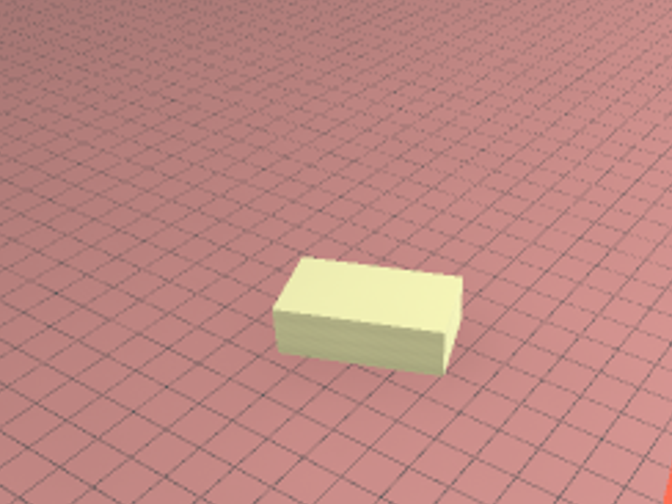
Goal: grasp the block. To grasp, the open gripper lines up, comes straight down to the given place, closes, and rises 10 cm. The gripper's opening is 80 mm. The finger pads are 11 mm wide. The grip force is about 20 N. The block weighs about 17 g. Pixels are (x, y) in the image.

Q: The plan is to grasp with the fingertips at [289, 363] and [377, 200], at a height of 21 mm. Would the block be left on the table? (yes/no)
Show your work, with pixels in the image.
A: Way in: clear.
Between the pads: nothing. They close 6 mm short of it.
Answer: yes
